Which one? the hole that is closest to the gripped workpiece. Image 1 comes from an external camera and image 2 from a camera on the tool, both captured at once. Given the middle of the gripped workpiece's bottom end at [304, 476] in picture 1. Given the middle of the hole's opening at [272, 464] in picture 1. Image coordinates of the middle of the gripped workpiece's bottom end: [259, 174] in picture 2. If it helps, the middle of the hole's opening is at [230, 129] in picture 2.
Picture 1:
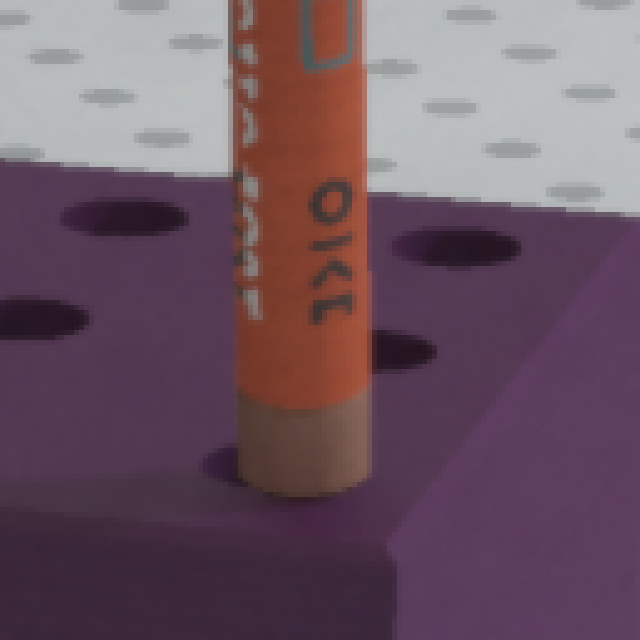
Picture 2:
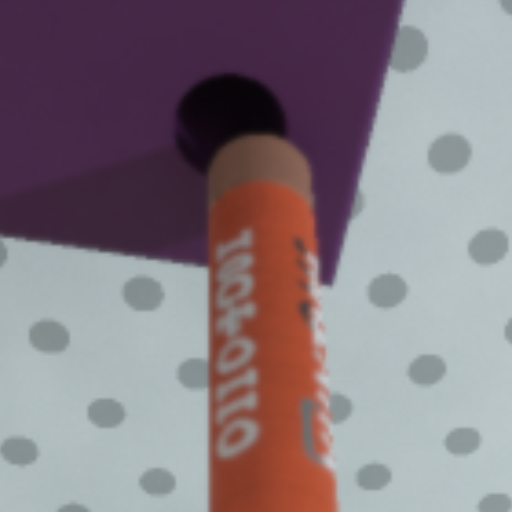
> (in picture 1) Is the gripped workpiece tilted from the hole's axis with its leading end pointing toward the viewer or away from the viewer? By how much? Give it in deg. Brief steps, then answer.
If it were straight, the gripped workpiece would be seen about 71° from end-on
It's seen about 63° from end-on
Its rear end leans 71 - 63 = 8° toward the viewer, so its leading end points away from the viewer
Final answer: 8 degrees away
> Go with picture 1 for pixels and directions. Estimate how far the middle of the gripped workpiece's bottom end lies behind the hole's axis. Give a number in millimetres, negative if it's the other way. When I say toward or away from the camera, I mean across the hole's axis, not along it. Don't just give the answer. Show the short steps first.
Picture 1: leading end at [304, 476], hole at [272, 464]
Picture 2: leading end at [259, 174], hole at [230, 129]
Let g be the gap along the axis, d the offset away from picture 1's camera, and s the offset to the right in picture 1
s ≈ 2.8 mm
In picture 1 it looks -1.0 mm out along the axis: 0.94 g + 0.33 d = -1.0
In picture 2 it looks 5.1 mm out along the axis: 0.42 g - 0.91 d - 0.05 s = 5.1
Solving: g = 0.8 mm, d = -5.4 mm
Final answer: -5.4
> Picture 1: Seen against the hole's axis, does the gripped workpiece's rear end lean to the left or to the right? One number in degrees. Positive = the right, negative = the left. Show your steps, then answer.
Leading end at [304, 476]
30 mm back along its center line: [299, 171]
If it were straight, that would be at [307, 155]
The difference has a component of 8.1 px to the left
At about 11.47 px/mm, that's 8.1 / 11.47 = 0.7 mm
Its rear end leans asin(0.7 / 30) = 1° that way, so its leading end points to the right
Final answer: -1
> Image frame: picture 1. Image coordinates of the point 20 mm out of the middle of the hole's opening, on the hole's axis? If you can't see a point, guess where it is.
[274, 253]
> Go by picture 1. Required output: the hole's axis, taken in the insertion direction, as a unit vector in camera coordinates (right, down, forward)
[-0.02, 0.96, 0.29]
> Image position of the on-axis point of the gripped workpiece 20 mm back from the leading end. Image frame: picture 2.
[263, 285]
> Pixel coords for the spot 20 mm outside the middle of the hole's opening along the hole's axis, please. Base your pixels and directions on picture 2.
[234, 216]
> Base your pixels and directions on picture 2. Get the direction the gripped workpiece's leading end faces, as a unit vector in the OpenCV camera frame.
[-0.06, -0.77, 0.63]
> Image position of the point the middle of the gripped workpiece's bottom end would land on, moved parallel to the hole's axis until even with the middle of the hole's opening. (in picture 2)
[259, 171]
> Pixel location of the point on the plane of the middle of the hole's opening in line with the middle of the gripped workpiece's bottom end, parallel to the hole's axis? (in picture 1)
[304, 485]
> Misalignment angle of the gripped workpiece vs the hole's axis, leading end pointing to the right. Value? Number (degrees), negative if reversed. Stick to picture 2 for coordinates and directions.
1
